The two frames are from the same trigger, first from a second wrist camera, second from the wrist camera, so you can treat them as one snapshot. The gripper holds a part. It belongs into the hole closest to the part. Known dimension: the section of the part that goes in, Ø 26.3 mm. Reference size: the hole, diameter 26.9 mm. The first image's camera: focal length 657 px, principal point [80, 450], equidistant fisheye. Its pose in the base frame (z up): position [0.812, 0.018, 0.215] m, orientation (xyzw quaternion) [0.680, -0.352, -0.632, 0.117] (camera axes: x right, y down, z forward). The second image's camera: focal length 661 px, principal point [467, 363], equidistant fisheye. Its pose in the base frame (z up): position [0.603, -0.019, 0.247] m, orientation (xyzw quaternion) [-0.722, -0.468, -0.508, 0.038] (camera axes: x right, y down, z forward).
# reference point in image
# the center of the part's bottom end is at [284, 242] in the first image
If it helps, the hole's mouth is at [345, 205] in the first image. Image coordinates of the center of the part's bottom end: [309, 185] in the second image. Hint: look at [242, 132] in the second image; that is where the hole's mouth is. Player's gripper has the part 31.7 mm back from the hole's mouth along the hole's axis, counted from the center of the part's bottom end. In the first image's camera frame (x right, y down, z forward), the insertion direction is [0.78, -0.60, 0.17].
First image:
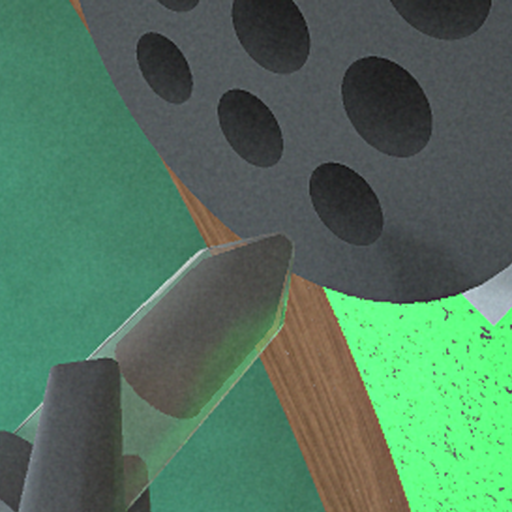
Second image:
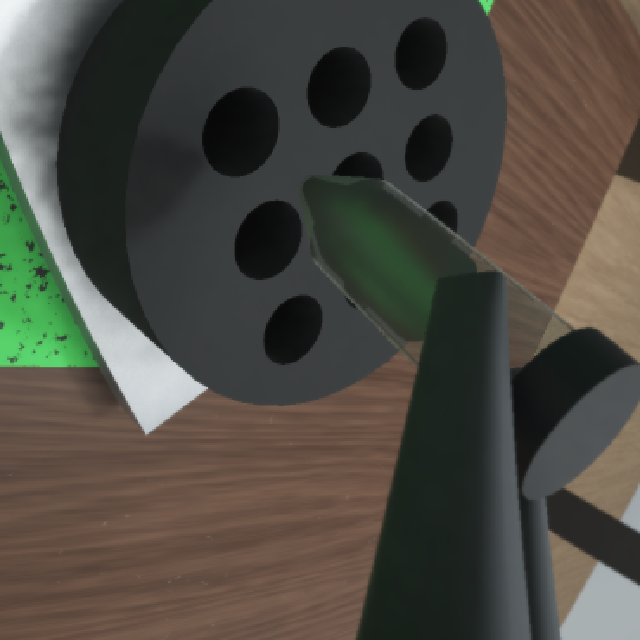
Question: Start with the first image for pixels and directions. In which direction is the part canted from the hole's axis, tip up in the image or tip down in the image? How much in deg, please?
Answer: 8° up
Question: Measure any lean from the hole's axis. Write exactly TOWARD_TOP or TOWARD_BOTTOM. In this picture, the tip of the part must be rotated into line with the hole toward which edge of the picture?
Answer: TOWARD_BOTTOM
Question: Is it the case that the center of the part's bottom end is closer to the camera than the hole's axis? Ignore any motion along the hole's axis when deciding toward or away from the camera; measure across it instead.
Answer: yes
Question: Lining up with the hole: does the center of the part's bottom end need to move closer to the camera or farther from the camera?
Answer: farther
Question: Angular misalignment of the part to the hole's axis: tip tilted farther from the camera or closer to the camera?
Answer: farther
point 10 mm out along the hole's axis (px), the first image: [324, 220]
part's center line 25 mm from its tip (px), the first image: [232, 298]
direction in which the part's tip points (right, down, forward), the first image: [0.65, -0.69, 0.33]
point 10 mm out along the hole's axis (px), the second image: [261, 139]
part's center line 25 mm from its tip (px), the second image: [361, 231]
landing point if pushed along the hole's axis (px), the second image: [243, 159]
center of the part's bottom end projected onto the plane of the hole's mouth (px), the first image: [357, 189]
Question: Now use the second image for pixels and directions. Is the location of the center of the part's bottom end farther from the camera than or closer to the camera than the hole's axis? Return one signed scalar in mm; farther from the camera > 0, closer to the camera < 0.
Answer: 4
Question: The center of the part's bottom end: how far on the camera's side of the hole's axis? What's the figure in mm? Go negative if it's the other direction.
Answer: -4
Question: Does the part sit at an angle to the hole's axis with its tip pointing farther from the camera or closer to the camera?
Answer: farther
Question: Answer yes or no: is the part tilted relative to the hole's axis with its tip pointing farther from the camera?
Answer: yes
